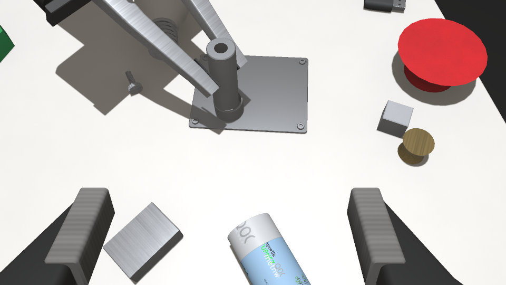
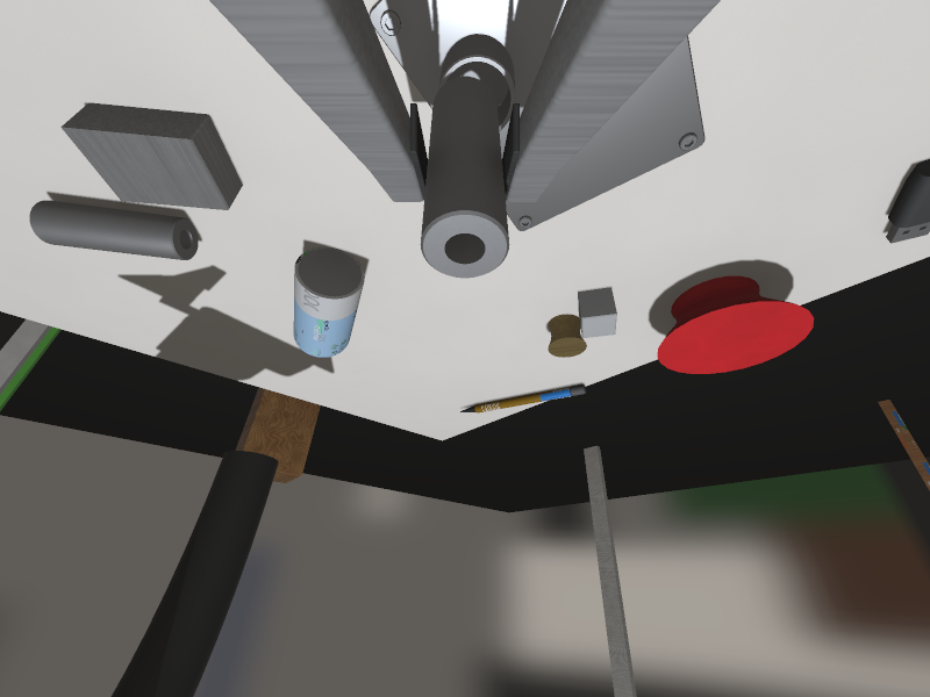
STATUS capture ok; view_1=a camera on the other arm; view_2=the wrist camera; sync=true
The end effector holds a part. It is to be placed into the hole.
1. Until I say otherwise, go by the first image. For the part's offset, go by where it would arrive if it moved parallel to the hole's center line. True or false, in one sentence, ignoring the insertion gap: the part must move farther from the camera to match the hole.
True, it must move farther from the camera.

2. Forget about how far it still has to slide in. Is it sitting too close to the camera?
Yes

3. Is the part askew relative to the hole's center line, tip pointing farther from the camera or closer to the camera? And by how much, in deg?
closer, 2°

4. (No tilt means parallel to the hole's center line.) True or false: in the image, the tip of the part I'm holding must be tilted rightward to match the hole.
True

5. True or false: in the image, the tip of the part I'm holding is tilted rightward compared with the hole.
False
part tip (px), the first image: [226, 99]
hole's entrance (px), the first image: [228, 99]
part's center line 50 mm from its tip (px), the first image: [221, 57]
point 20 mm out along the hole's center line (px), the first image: [225, 84]
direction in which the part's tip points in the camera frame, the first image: [0.00, 0.49, 0.87]
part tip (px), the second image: [464, 113]
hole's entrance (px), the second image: [476, 101]
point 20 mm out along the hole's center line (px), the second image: [474, 136]
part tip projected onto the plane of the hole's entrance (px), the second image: [465, 105]
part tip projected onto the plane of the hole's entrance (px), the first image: [226, 103]
